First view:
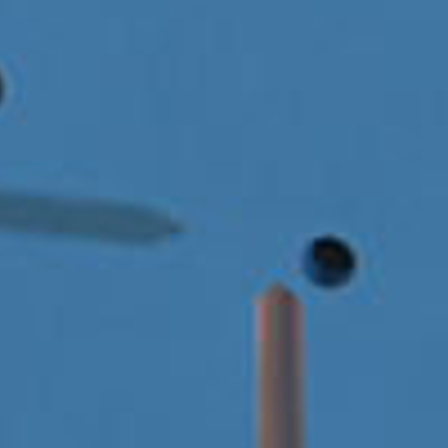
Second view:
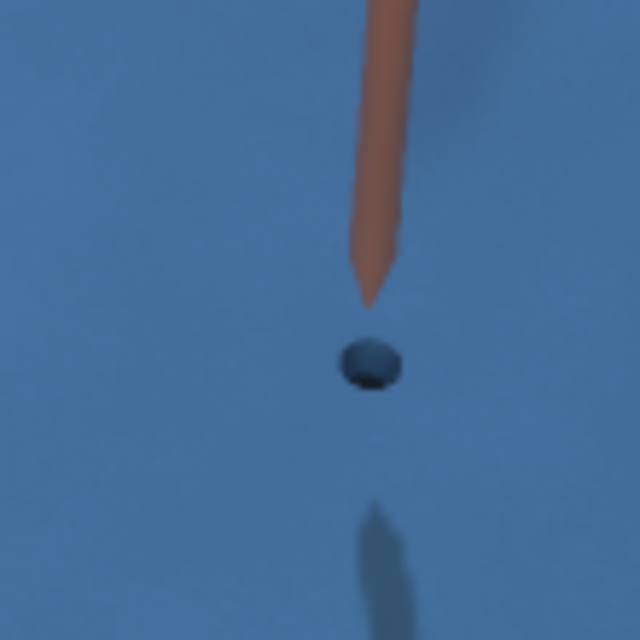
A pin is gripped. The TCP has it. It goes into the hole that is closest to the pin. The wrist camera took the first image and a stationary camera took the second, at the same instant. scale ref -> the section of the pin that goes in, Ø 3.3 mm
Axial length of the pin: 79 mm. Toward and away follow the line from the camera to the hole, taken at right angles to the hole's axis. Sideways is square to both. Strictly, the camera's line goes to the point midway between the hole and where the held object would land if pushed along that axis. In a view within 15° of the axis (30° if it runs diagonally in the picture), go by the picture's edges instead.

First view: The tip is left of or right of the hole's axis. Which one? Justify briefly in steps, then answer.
Tip at (277, 285), hole at (328, 262)
Gap along the axis ≈ 10.2 mm
Pushed straight in, it lands at (300, 243)
Its miss has a component of 34.2 px left
Scale that way ≈ 12.44 px/mm
Offset = 34.2 / 12.44 = 2.7 mm
Answer: Left

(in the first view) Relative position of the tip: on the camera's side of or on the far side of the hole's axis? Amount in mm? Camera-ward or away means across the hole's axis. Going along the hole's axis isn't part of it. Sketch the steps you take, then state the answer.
The first view: tip at (277, 285), hole at (328, 262)
The second view: tip at (368, 306), hole at (370, 364)
Let g be the gap along the axis, d the offset away from the first view's camera, and s the offset to the right in the first view
s ≈ -2.8 mm
In the first view it looks 3.3 mm out along the axis: 0.36 g + 0.93 d + 0.02 s = 3.3
In the second view it looks 3.9 mm out along the axis: 0.59 g - 0.13 d + 0.8 s = 3.9
Solving: g = 10.3 mm, d = -0.4 mm
Answer: 0.4 mm to the camera's side

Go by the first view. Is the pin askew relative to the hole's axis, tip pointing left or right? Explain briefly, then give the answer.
Tip at (277, 285)
20 mm back along its center line: (279, 384)
If it were straight, that would be at (223, 380)
The difference has a component of 50.3 px right
At about 14.55 px/mm, that's 50.3 / 14.55 = 3.5 mm
Its tail end leans asin(3.5 / 20) = 10° that way, so its tip points left
Answer: Left

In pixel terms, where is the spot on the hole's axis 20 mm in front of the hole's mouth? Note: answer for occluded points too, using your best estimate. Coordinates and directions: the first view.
(283, 350)

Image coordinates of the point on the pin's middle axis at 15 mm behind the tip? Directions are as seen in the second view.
(381, 142)

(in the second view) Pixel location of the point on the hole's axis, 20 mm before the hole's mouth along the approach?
(396, 191)

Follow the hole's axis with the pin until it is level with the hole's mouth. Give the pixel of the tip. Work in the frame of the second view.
(355, 392)

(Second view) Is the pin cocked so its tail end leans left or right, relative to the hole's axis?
Left

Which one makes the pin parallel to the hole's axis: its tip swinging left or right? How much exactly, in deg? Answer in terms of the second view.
3° left

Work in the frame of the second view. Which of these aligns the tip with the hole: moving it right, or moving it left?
Right

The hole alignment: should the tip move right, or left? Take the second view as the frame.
Right
